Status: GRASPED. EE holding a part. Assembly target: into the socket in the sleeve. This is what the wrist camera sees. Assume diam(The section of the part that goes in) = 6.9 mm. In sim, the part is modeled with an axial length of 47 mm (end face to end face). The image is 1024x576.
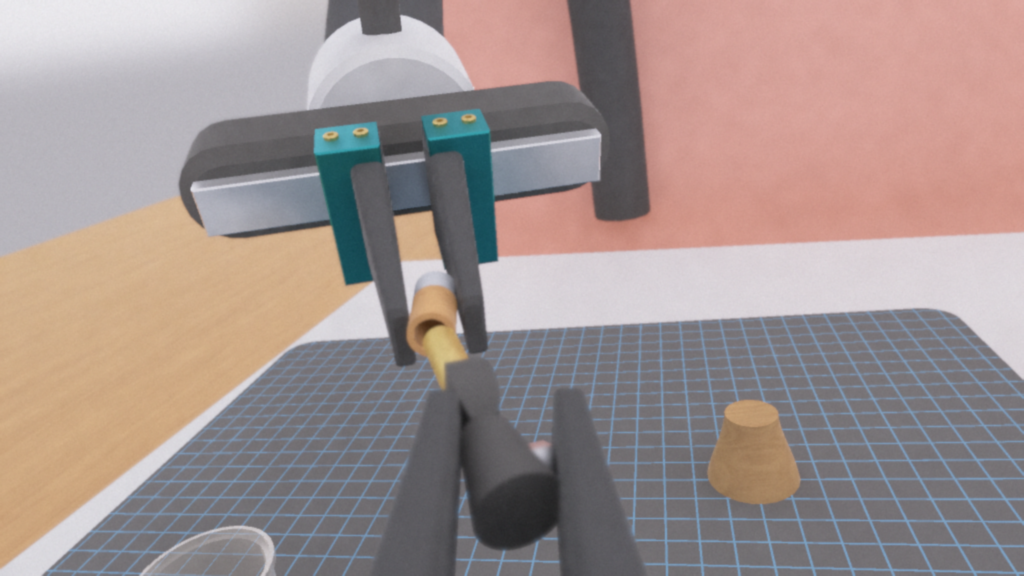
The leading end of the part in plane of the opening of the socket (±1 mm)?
No
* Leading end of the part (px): (439, 340)
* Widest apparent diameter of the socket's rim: 35 px
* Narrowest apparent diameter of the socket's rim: 31 px
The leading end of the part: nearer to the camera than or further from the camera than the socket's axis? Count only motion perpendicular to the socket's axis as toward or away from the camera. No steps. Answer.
Nearer
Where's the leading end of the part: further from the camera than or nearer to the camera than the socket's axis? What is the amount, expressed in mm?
Nearer, 3.3 mm
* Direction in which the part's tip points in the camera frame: [-0.33, -0.44, 0.83]
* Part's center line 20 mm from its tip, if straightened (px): (435, 393)
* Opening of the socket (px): (431, 335)
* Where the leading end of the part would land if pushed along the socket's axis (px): (441, 321)
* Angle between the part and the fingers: 18.7°
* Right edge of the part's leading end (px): (456, 339)
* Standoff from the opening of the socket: 8.8 mm
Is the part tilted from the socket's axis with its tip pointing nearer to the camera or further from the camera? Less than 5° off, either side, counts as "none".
none
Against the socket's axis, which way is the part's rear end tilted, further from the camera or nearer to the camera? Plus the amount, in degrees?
Further, 3.5°
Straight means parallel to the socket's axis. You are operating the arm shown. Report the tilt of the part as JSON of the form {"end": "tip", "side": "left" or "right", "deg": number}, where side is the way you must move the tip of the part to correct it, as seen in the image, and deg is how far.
{"end": "tip", "side": "right", "deg": 15.9}
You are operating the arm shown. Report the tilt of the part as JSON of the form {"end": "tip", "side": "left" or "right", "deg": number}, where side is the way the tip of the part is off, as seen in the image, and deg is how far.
{"end": "tip", "side": "left", "deg": 15.9}
